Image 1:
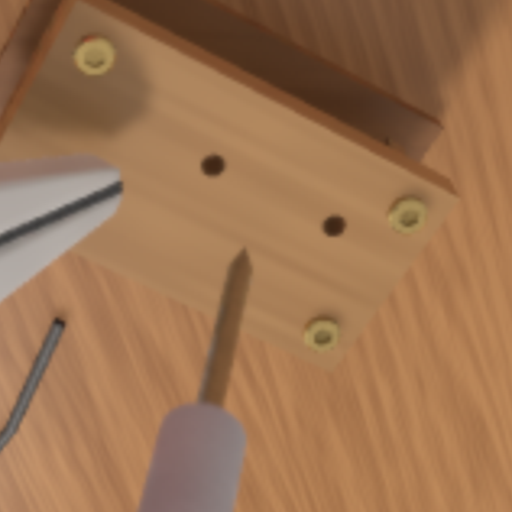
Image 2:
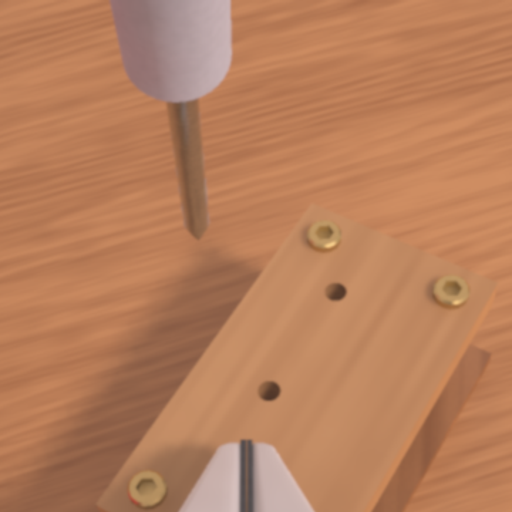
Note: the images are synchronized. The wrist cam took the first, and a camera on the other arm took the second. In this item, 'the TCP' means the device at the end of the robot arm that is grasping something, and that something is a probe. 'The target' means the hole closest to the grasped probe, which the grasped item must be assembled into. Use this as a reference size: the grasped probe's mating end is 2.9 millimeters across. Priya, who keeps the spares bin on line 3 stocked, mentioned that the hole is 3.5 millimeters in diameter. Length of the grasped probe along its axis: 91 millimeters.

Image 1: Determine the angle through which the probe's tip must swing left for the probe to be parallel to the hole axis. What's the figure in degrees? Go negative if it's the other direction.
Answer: 14
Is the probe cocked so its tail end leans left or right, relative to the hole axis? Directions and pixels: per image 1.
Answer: Left
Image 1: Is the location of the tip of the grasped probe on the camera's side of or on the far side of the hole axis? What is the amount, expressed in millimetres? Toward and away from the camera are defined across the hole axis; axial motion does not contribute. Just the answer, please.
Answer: Camera's side, 6.1 mm
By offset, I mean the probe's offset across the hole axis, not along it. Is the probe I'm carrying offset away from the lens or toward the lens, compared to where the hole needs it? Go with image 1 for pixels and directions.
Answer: It's offset toward the lens.
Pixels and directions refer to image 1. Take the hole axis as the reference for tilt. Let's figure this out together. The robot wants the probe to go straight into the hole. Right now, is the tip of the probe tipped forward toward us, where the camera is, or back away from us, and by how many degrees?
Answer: Forward toward us, 2 degrees.
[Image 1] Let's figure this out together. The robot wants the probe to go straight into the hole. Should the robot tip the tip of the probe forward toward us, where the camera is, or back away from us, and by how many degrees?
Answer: Back away from us, 2 degrees.
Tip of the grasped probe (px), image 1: (244, 249)
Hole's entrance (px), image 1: (213, 165)
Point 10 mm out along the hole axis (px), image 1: (220, 197)
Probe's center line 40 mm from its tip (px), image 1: (194, 471)
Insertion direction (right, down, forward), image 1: [-0.03, -0.55, 0.84]
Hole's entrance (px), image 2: (269, 390)
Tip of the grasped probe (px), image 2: (198, 238)
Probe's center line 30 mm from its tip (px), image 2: (180, 88)
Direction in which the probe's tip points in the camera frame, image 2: [0.00, 0.24, 0.97]
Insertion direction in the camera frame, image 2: [0.07, 0.46, 0.89]
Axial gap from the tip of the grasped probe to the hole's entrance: 36.9 mm
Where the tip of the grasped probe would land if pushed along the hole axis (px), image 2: (227, 390)
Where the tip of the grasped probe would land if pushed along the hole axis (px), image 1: (215, 123)
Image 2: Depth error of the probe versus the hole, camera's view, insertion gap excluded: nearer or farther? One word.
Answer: farther
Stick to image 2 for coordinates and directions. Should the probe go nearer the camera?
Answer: Yes
